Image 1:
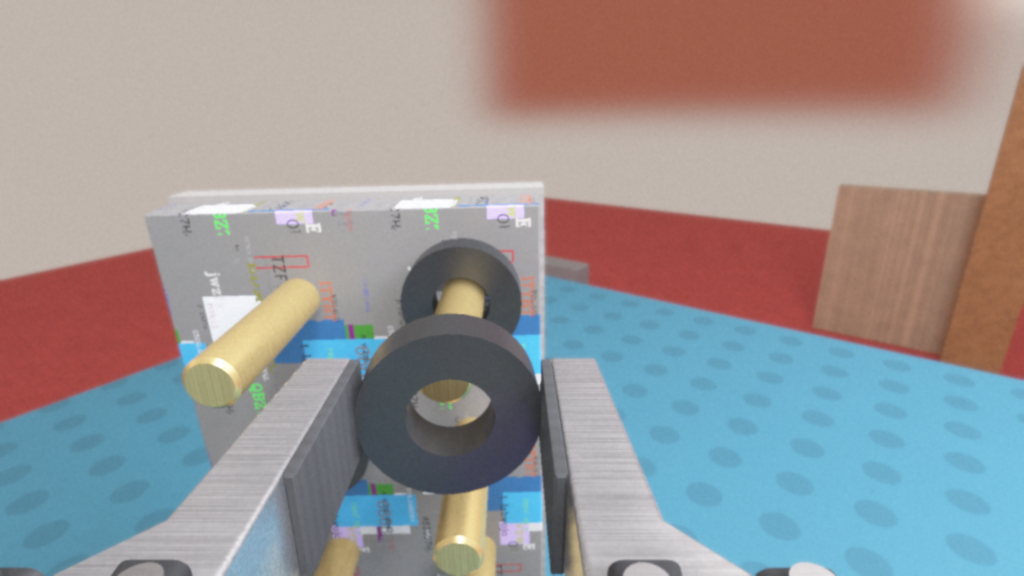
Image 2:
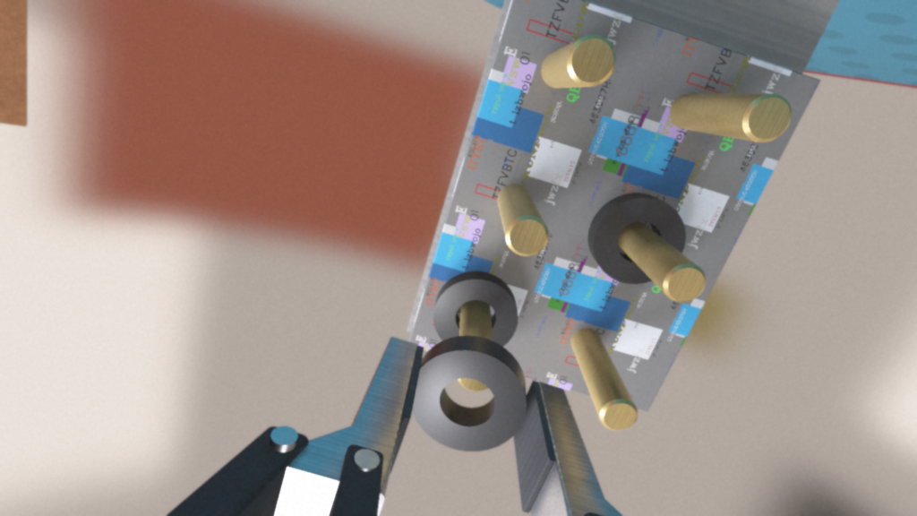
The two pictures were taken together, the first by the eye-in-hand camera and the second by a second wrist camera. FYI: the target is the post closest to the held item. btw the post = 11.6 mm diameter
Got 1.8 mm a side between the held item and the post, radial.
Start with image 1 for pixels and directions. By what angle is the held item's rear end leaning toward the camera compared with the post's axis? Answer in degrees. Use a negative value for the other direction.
1
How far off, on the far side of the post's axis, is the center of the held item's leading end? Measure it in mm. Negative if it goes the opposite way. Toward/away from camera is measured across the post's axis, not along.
-1
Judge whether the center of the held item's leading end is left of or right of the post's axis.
right
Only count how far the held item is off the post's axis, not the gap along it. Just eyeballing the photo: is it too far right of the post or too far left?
It's too far right.
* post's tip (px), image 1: (444, 380)
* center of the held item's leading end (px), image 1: (451, 391)
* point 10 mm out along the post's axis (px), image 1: (437, 409)
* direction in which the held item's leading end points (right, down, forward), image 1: [-0.09, -0.33, 0.94]
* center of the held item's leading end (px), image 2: (470, 384)
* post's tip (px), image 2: (476, 376)
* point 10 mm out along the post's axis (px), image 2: (476, 397)
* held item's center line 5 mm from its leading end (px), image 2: (468, 394)
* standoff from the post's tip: 4 mm
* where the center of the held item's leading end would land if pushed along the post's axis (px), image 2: (470, 375)
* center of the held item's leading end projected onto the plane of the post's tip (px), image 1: (453, 379)
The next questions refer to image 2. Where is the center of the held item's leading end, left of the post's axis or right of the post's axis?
left
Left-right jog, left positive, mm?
-2 mm
